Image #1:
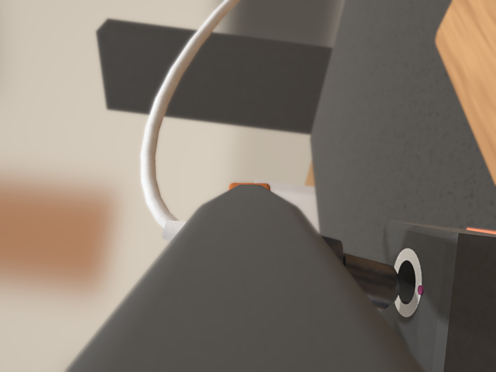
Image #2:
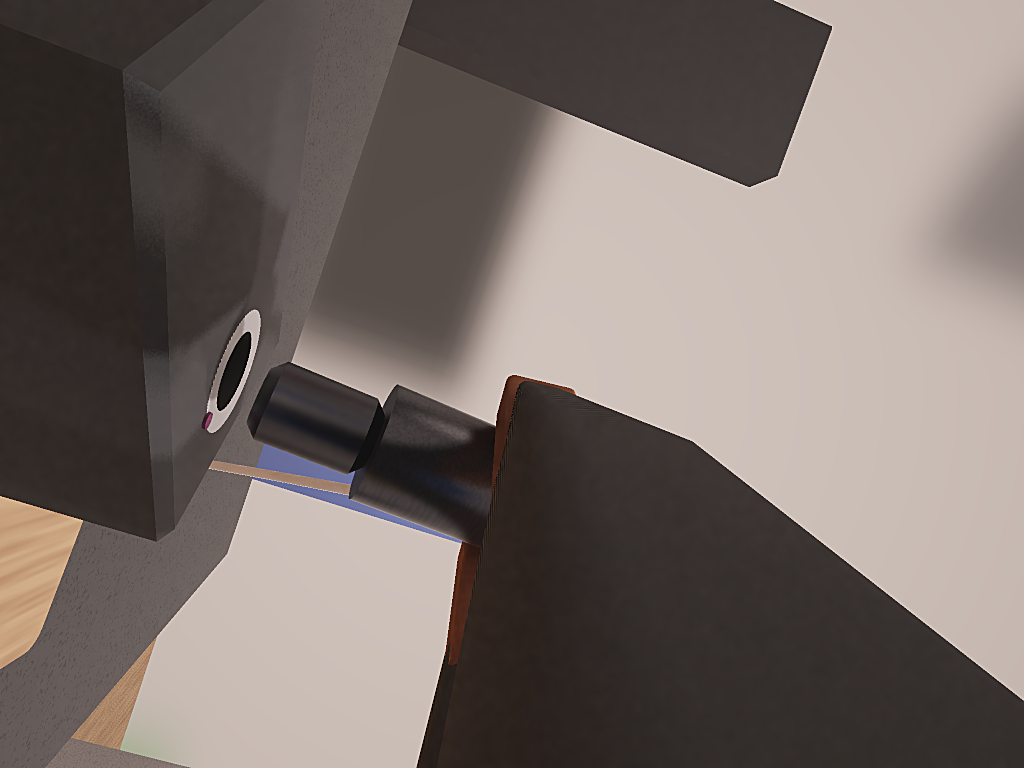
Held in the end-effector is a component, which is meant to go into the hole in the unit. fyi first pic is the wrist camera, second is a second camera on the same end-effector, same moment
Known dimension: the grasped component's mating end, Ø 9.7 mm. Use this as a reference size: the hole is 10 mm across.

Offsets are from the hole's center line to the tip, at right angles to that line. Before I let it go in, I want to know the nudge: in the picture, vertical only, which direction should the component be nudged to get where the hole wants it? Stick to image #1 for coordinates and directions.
Up
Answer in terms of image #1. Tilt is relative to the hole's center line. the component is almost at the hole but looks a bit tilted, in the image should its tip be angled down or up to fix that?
its tip should be angled up.
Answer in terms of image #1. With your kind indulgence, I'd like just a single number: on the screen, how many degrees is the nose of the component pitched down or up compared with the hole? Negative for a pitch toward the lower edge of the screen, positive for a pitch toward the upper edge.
-8.0°
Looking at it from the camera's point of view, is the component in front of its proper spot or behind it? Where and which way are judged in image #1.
front
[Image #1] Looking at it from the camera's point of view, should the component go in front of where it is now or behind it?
behind
